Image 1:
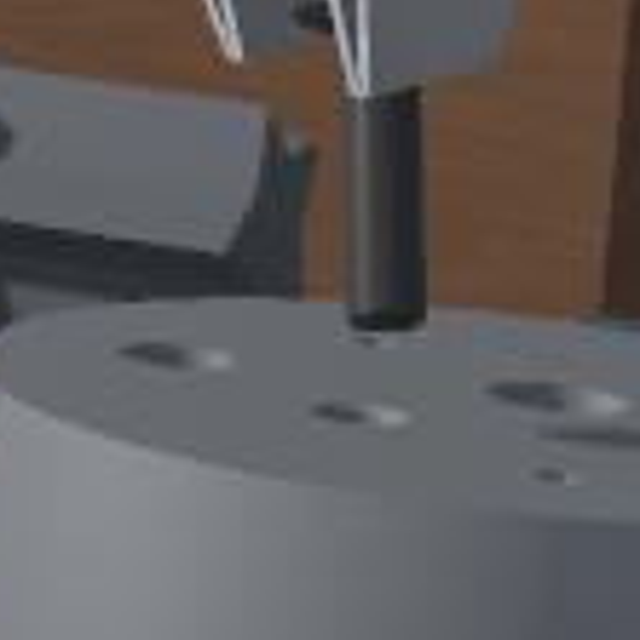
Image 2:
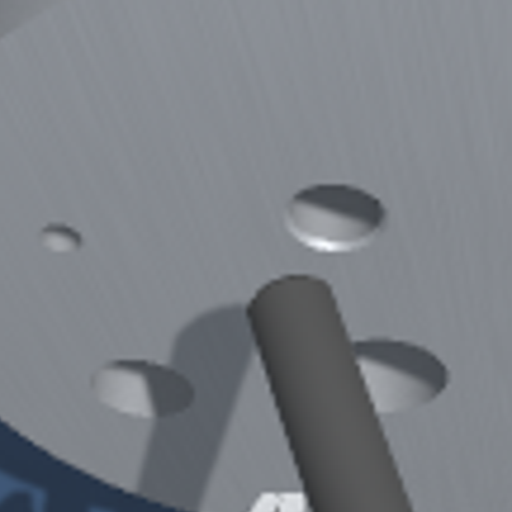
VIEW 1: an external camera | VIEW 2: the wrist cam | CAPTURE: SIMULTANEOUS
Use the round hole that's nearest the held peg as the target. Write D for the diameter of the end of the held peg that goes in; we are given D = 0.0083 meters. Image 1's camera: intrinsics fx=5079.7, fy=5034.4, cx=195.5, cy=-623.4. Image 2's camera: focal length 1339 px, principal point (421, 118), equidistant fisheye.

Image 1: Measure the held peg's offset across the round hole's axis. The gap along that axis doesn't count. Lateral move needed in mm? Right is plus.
-1.9 mm
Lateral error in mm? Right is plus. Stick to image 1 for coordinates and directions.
1.9 mm
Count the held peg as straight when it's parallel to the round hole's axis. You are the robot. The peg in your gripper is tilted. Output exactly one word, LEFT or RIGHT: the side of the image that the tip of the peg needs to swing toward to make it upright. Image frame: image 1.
LEFT
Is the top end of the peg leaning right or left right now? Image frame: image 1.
Left
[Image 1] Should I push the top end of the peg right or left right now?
Right
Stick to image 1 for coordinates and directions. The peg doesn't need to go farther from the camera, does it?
Yes, it does.
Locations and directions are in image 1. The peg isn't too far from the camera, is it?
No, it isn't.
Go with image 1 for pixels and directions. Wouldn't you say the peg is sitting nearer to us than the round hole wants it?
Yes
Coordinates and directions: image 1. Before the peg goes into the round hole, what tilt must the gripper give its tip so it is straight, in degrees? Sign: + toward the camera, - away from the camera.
-19.6°
